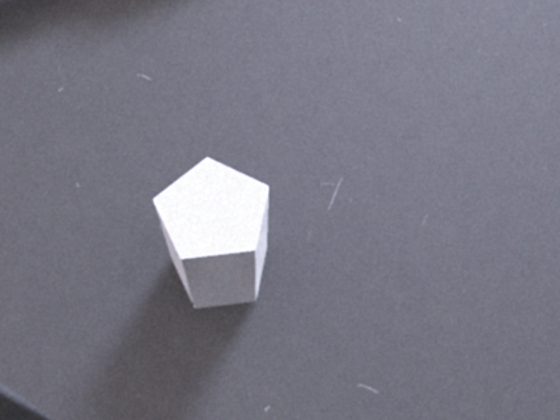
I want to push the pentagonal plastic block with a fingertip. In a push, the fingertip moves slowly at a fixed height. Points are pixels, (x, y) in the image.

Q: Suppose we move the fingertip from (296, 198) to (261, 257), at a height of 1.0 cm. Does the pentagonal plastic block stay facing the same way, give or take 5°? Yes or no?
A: No
